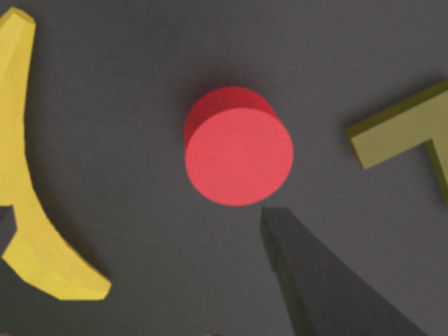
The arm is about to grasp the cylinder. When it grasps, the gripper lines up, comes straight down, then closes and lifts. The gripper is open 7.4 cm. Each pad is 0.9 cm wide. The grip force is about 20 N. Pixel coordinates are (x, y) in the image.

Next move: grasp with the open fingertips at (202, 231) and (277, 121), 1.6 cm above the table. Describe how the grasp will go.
A finger hits the cylinder on the way in.
